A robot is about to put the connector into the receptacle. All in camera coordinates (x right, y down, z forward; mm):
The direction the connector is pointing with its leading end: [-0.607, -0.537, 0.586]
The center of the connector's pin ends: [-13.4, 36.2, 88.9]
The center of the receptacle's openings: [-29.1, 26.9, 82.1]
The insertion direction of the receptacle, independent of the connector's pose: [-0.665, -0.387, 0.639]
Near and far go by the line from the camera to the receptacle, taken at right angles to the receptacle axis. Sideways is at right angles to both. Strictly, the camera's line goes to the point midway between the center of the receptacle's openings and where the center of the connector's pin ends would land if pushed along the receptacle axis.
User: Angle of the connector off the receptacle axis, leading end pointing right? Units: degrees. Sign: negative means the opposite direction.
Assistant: 6
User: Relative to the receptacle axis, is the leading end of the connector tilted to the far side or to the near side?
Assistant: near side
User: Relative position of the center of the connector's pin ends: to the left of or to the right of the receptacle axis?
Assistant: right
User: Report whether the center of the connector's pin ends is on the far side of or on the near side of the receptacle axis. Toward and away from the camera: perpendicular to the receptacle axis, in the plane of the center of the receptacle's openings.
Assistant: far side
